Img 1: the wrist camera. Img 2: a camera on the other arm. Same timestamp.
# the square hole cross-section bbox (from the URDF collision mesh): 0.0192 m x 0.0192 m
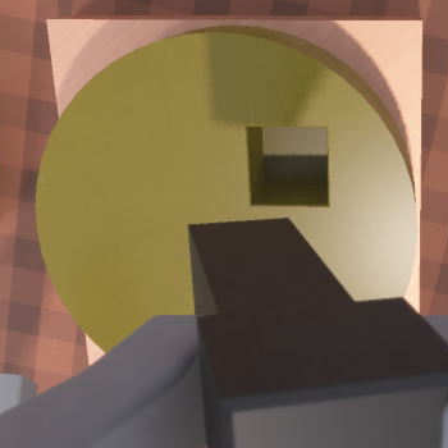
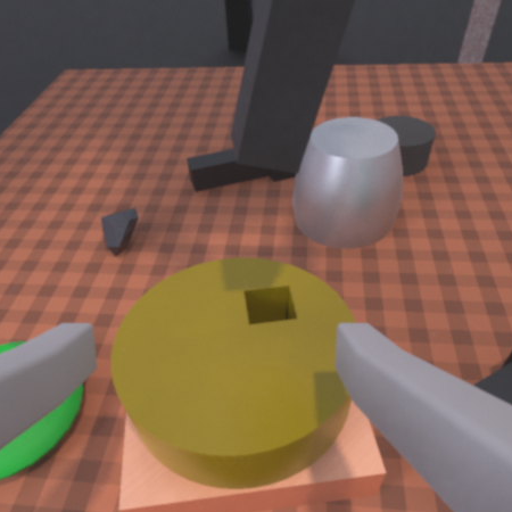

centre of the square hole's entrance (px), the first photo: x=288, y=166
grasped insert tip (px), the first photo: x=241, y=269
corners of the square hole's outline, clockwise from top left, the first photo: x=246, y=127, x=326, y=127, x=328, y=205, x=250, y=205
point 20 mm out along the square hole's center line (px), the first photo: x=278, y=184
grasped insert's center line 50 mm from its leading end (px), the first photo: x=292, y=372
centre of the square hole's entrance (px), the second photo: x=269, y=303
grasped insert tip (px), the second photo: x=263, y=153
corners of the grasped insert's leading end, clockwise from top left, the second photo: x=230, y=134, x=287, y=144, x=298, y=173, x=236, y=163
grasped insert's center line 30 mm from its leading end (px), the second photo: x=294, y=34
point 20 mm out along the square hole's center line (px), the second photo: x=268, y=267
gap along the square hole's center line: 67.7 mm
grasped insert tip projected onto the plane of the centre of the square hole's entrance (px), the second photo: x=268, y=312
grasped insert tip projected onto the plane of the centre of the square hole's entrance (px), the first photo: x=284, y=186
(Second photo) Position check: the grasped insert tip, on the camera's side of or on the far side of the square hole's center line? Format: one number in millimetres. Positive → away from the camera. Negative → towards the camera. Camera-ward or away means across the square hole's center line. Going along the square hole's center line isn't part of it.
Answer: -4.8
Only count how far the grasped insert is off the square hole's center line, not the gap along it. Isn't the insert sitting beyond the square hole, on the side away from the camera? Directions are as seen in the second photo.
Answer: No
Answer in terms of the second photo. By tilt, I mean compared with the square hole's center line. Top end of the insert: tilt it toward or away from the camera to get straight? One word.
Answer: toward
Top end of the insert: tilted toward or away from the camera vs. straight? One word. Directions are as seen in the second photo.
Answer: away
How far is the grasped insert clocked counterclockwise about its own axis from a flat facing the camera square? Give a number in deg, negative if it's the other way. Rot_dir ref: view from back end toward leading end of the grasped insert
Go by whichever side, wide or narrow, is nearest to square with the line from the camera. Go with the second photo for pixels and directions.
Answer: 15
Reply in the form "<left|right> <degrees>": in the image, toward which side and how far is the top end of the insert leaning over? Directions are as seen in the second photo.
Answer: right 16
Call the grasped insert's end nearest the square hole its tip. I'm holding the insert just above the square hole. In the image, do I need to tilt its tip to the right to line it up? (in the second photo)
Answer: Yes
